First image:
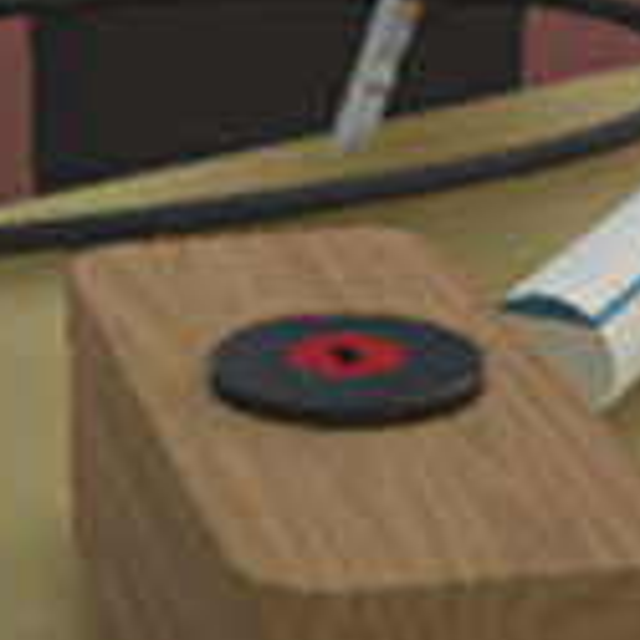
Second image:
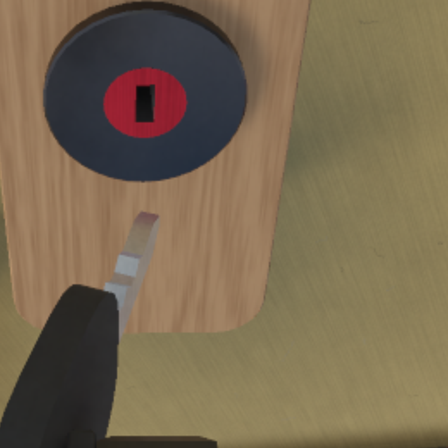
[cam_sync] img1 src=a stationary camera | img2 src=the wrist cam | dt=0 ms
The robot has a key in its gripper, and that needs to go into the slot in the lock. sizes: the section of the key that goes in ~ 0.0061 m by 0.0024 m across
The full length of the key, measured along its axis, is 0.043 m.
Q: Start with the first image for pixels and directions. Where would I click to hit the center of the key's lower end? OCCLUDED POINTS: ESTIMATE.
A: (346, 159)
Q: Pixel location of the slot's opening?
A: (346, 355)
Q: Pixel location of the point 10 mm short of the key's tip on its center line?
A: (377, 71)
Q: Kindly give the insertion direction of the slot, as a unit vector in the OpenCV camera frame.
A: [0.06, 0.92, 0.39]
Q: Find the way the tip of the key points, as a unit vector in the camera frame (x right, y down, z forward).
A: [-0.26, 0.89, 0.37]
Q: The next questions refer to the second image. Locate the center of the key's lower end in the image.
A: (150, 218)
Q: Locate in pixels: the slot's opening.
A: (145, 103)
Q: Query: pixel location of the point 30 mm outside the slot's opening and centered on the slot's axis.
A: (158, 250)
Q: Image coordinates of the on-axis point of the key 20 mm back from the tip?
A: (98, 345)
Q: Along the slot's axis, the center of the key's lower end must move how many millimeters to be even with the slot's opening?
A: 21 mm
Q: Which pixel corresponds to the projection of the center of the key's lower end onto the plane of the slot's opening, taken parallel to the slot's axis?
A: (142, 121)
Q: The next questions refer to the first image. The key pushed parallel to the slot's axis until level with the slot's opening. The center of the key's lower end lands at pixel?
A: (342, 345)
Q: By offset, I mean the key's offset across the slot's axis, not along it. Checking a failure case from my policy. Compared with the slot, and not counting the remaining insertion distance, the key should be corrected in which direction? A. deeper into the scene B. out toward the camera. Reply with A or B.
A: B
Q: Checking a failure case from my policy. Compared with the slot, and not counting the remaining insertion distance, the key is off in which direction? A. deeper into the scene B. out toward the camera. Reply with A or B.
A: A
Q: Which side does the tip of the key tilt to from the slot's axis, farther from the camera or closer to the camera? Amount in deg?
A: 4° closer
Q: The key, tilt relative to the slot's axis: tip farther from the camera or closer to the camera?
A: closer
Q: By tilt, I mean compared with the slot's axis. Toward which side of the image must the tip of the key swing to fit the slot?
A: Right
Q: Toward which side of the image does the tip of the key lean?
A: Left
